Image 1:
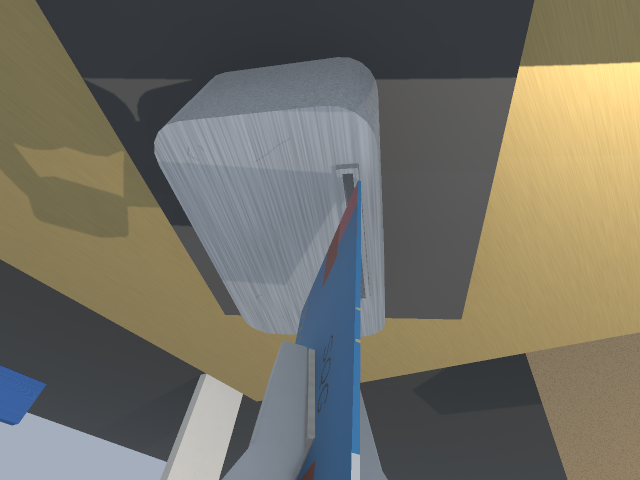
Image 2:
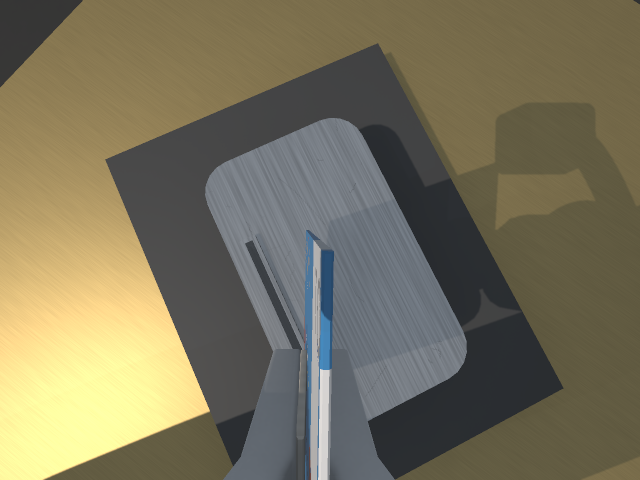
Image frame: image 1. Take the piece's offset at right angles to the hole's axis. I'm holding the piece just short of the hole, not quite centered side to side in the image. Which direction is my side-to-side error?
Leftward.

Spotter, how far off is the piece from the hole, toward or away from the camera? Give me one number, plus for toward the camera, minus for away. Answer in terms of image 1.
+0.9 mm

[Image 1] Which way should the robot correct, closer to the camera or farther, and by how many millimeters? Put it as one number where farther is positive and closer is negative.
+0.9 mm

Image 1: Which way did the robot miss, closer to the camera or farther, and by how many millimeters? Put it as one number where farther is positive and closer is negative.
-0.9 mm

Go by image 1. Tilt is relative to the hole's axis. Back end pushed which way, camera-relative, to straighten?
Away from the camera.

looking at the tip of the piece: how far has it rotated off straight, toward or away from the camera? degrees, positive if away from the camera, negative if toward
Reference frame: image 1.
+10°

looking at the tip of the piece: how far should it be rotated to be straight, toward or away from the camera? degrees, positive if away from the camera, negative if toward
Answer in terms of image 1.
-10°

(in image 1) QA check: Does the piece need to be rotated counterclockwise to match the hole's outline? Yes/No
Yes
